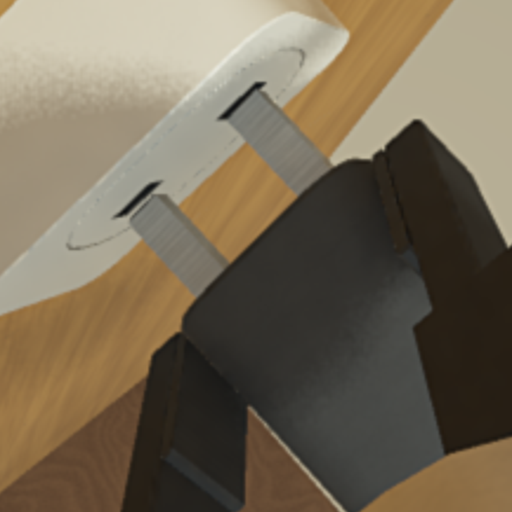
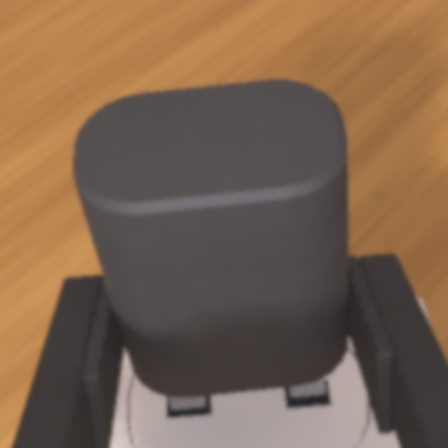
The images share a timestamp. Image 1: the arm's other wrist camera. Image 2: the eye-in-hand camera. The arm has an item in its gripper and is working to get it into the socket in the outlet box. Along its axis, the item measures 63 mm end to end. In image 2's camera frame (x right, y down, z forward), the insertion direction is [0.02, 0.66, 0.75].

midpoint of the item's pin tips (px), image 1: x=193, y=155
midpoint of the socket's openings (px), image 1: x=188, y=151
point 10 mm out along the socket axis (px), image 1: x=233, y=201
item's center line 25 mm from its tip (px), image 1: x=306, y=277
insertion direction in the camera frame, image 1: [-0.65, -0.76, 0.00]
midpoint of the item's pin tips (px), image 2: x=247, y=394
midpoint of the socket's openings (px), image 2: x=248, y=398
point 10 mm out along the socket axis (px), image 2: x=245, y=364
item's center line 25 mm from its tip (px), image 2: x=235, y=310
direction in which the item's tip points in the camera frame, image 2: [0.06, 0.61, 0.79]
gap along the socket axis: 1 mm
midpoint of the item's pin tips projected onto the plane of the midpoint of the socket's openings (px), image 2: x=248, y=397
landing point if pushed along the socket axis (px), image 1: x=189, y=151
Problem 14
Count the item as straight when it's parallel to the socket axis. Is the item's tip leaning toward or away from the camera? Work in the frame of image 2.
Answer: It's leaning away from the camera.
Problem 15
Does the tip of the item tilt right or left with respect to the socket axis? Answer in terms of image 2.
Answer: right
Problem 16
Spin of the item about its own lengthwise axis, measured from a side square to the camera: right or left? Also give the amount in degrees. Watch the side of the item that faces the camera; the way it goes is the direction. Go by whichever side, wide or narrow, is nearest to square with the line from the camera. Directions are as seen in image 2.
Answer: 3° left
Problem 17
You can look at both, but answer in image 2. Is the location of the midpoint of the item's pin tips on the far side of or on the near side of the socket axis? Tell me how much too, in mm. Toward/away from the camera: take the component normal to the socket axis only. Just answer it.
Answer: 0 mm
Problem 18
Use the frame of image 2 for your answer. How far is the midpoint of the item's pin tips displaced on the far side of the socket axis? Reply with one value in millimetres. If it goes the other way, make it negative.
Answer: 0
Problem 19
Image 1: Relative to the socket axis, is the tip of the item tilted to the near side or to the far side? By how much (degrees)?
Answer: 4° to the far side
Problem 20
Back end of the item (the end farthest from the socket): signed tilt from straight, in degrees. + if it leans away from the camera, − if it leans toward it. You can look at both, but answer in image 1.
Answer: -4°
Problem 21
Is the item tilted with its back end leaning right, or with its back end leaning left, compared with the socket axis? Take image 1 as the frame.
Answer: right
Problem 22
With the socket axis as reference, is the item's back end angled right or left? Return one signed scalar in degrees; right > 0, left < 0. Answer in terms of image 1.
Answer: 2
